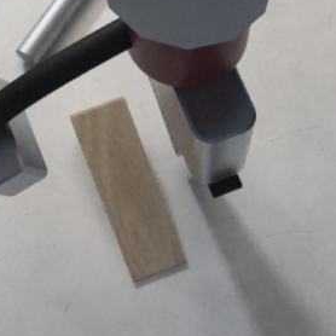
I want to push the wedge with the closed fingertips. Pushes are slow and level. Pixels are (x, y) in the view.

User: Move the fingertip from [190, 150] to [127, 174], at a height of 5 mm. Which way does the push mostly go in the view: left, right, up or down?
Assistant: left

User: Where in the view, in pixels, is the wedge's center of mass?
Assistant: [120, 171]

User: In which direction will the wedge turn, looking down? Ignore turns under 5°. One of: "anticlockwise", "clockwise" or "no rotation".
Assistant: no rotation
